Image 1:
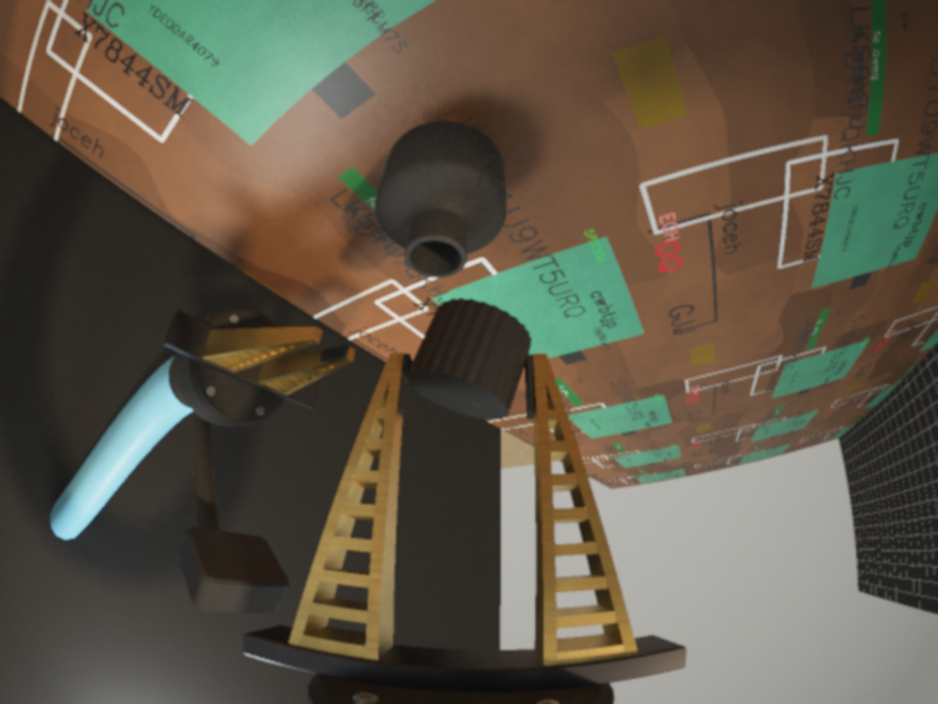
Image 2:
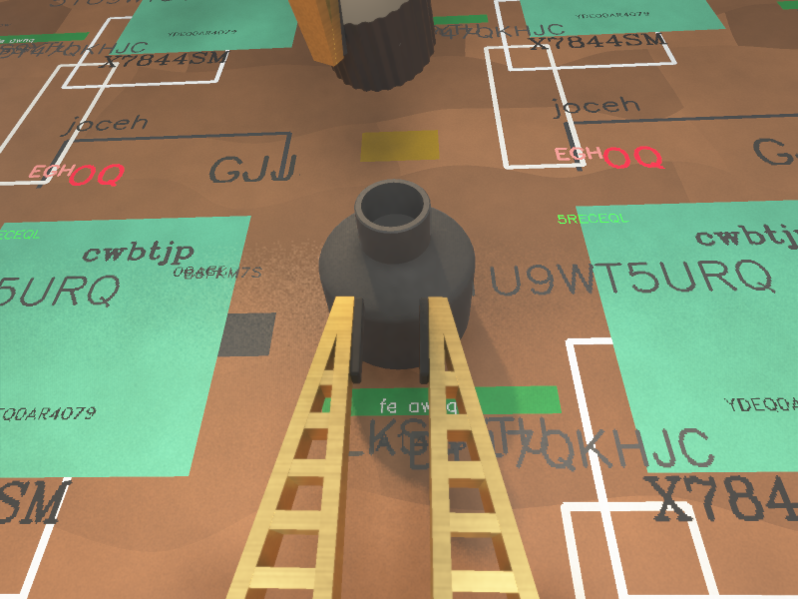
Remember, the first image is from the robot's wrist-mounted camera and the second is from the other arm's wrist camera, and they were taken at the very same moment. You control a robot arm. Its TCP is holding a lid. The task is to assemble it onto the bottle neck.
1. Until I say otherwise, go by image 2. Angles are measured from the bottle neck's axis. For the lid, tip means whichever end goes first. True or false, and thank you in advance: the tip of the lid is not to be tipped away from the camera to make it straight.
True
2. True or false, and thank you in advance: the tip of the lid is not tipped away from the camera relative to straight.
False
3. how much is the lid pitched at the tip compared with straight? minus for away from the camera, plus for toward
-16.6°
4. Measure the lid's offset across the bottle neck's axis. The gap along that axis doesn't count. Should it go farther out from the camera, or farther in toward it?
Farther in toward the camera, 21.2 mm.
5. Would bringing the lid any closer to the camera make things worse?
No
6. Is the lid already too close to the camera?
No
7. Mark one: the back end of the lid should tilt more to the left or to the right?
right
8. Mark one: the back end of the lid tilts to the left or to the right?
left
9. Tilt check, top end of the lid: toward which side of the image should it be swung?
Right
